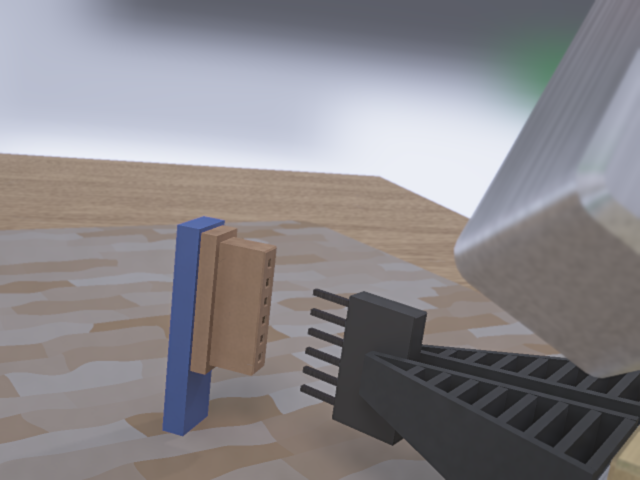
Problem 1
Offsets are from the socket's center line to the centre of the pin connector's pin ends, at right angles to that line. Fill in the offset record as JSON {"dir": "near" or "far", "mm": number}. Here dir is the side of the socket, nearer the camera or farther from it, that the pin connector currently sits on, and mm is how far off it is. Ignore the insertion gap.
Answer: {"dir": "near", "mm": 2.6}
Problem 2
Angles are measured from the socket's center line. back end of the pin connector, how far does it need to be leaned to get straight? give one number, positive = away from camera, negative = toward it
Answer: +14°
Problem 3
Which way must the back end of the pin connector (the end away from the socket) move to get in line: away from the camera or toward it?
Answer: Away from the camera
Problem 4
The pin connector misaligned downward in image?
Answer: Yes
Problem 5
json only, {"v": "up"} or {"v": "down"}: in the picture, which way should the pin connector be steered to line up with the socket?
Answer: {"v": "up"}
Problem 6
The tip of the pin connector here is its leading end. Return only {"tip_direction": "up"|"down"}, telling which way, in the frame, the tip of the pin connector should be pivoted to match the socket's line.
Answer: {"tip_direction": "down"}
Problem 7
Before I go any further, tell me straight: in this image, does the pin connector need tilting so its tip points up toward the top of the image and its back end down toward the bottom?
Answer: No
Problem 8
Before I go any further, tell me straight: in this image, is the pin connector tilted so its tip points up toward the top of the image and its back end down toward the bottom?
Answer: Yes
